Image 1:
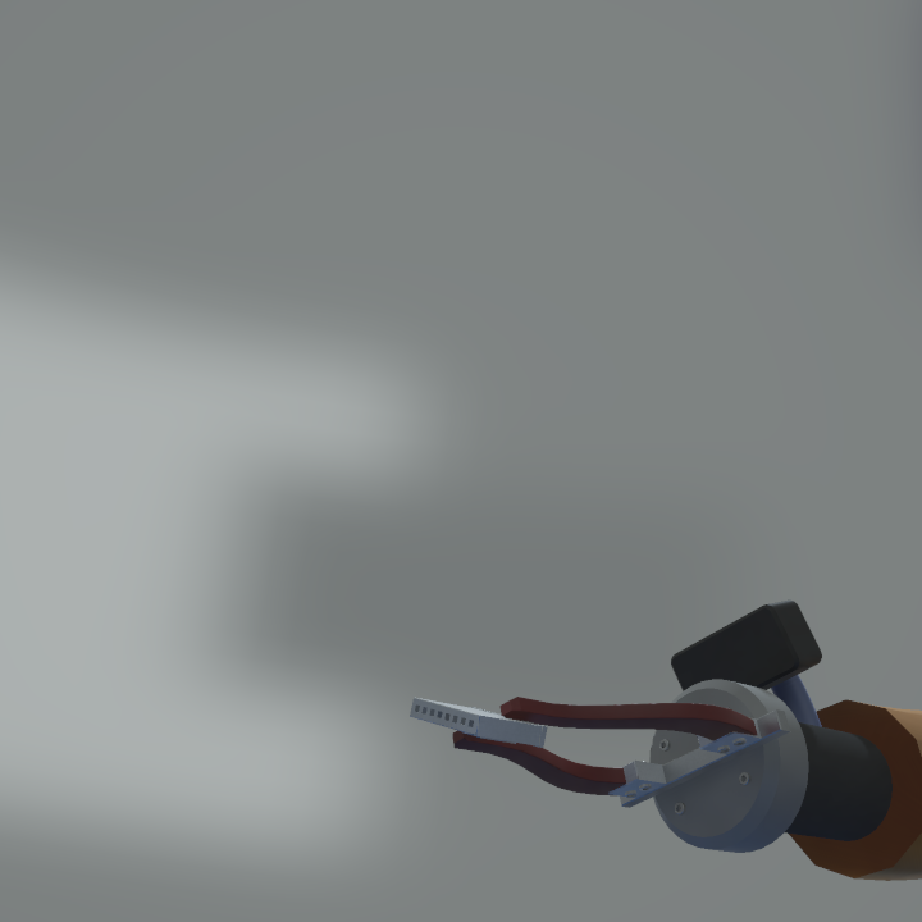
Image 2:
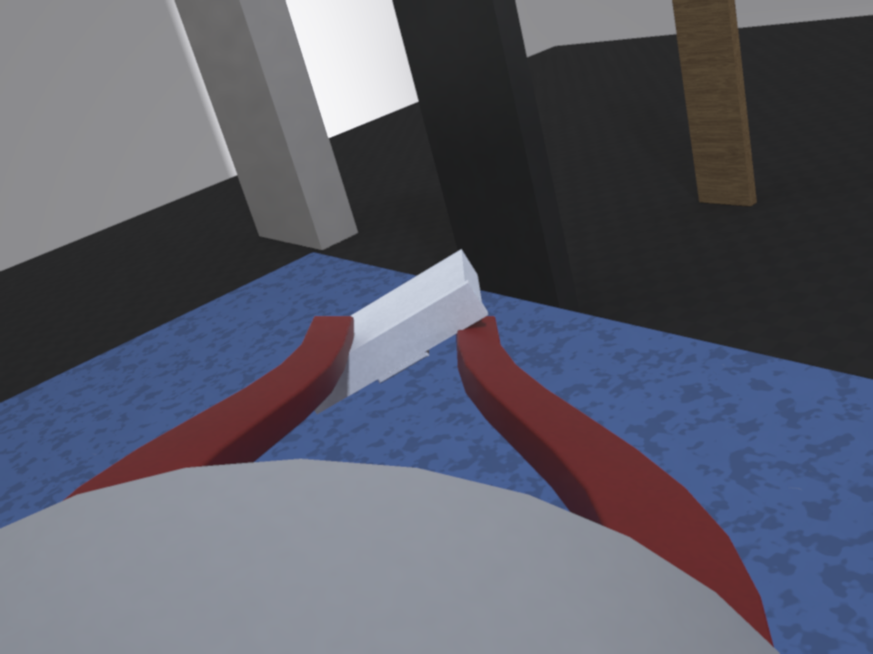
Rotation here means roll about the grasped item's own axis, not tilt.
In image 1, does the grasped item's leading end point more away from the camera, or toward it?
toward
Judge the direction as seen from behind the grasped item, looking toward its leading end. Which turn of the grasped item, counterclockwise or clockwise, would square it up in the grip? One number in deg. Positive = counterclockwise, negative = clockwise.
-32
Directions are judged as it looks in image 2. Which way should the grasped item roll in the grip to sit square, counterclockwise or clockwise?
clockwise
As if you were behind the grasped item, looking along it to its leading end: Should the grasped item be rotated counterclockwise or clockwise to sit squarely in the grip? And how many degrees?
32° clockwise
